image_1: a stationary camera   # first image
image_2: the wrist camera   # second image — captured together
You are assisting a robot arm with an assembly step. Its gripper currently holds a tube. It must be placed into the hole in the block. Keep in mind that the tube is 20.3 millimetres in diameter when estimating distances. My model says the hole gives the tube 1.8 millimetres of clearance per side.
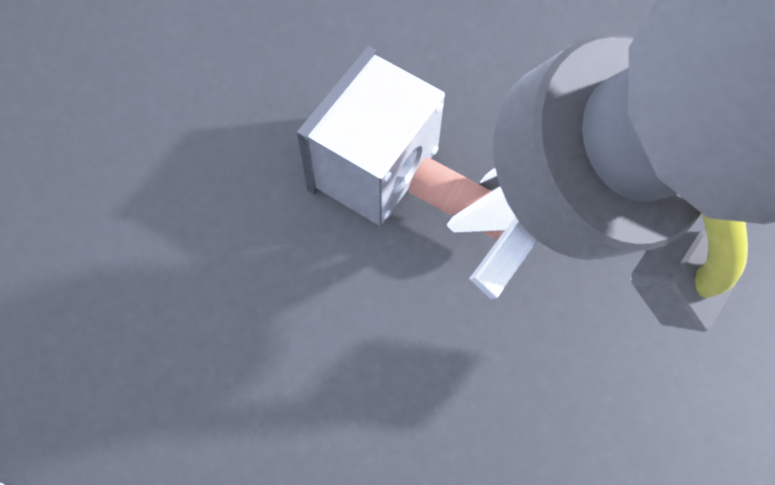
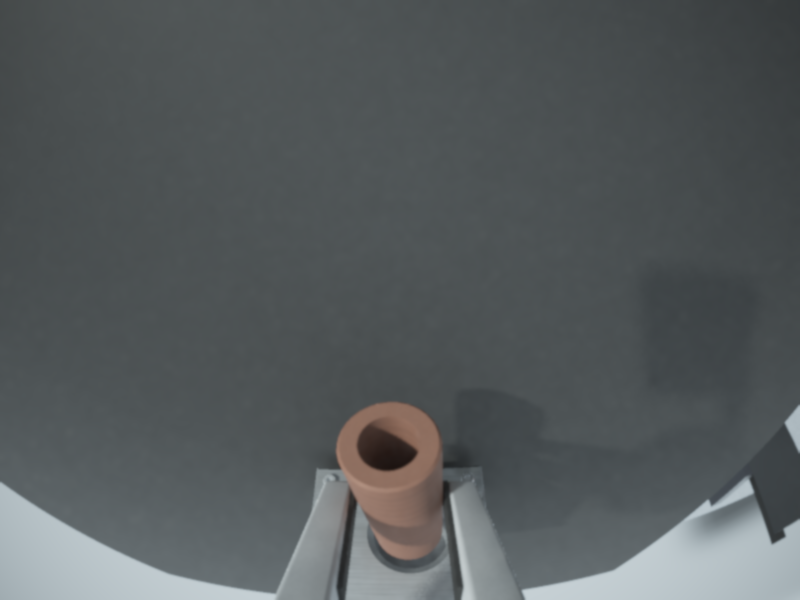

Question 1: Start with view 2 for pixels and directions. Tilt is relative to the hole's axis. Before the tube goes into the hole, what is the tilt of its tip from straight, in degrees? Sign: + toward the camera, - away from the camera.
+2°
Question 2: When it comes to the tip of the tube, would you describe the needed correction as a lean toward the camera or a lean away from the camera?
Away
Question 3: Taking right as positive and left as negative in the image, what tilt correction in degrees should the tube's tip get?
-2°
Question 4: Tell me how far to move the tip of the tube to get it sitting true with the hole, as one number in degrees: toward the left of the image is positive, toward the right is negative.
2°
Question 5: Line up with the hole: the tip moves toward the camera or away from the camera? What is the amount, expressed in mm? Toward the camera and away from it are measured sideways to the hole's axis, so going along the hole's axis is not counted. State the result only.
Away, 0.3 mm
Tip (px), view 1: (418, 174)
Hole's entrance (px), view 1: (407, 169)
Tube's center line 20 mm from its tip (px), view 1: (452, 193)
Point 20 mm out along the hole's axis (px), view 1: (440, 188)
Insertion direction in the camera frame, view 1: [-0.84, -0.50, 0.22]
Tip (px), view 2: (409, 528)
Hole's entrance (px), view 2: (410, 532)
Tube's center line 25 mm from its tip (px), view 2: (402, 500)
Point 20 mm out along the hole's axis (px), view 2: (409, 514)
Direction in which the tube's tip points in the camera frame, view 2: [0.09, 0.76, 0.64]
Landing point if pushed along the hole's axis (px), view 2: (409, 533)
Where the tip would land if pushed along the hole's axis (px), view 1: (408, 169)
